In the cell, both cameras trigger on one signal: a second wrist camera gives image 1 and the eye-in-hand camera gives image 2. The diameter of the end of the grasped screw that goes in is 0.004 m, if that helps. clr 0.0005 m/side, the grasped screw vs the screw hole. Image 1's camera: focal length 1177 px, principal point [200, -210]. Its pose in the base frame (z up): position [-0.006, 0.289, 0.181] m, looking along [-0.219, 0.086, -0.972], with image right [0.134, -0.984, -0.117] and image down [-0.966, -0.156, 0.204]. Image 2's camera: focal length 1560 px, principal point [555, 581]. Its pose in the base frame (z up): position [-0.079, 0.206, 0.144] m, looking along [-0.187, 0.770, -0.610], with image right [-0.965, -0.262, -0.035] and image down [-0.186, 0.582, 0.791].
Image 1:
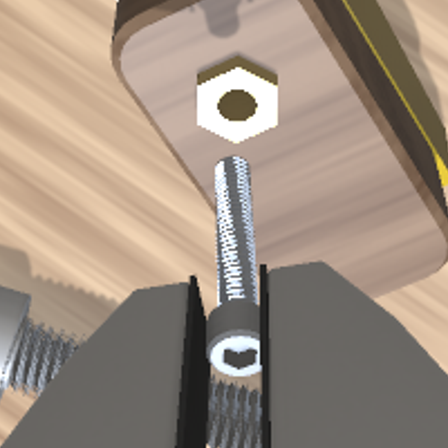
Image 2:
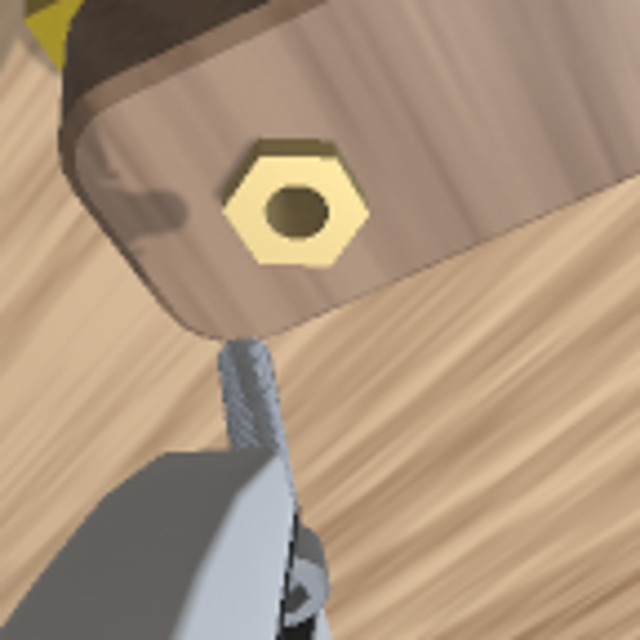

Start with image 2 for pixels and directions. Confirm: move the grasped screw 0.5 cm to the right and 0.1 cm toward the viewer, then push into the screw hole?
No. Swing the grasped screw's back end 3.3° to the left, pivoting on its tip. Then make that move, and push it straight in.
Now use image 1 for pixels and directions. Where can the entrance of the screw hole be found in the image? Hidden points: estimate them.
[237, 105]
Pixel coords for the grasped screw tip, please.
[232, 168]
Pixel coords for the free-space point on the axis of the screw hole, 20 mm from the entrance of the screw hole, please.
[240, 221]
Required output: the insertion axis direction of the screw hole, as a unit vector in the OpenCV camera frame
[0.01, -0.39, 0.92]
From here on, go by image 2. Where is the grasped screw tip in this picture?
[244, 357]
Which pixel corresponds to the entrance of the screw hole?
[296, 212]
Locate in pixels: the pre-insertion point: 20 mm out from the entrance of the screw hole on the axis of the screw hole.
[314, 373]
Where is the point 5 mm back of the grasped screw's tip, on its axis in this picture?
[251, 402]
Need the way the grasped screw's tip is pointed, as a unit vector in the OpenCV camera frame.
[-0.23, -0.72, 0.66]
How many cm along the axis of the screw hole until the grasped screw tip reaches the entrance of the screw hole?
1.7 cm
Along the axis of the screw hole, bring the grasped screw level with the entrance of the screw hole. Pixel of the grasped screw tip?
[236, 221]
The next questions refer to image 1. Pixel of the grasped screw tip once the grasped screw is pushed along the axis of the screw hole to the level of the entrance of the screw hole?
[230, 74]
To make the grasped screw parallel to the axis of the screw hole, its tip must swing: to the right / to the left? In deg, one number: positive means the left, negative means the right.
-0.6
